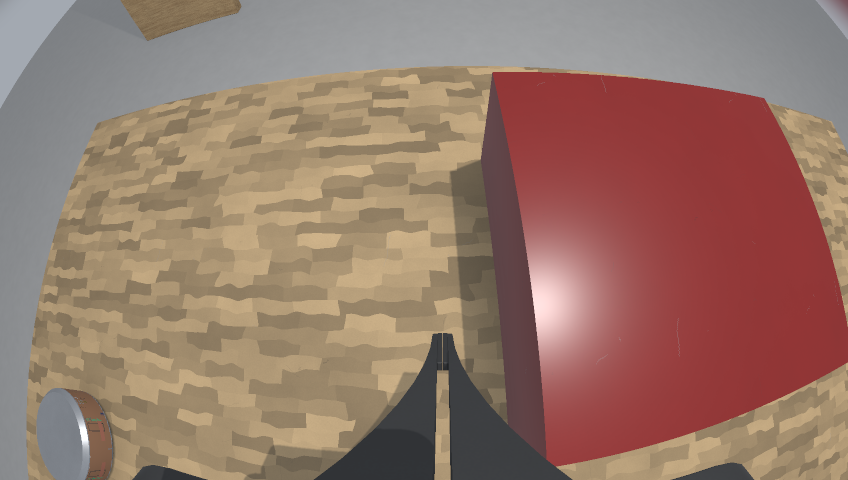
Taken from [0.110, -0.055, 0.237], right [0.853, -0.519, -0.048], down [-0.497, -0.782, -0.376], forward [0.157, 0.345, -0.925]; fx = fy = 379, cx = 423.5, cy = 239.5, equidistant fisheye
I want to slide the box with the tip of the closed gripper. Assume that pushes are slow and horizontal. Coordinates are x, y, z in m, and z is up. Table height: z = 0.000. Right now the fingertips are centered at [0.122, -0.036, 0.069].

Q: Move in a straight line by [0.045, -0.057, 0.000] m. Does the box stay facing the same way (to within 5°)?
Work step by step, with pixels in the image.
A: The push goes from [442, 336] to [593, 384].
In the image, it goes mostly right.
The center of mass is at [675, 251]. Projected to the push's height, it's at [697, 235].
The push's line passes below the center of mass.
Pushing right, below the center of mass, turns it counterclockwise.
Answer: No

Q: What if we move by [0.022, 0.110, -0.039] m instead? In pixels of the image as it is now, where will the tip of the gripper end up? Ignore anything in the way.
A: [379, 177]

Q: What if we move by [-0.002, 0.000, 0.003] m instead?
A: [438, 337]

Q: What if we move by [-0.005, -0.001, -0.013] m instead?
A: [433, 346]

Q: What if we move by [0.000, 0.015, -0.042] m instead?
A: [428, 324]

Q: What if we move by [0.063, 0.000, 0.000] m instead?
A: [554, 263]

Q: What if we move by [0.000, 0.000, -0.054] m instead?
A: [442, 348]
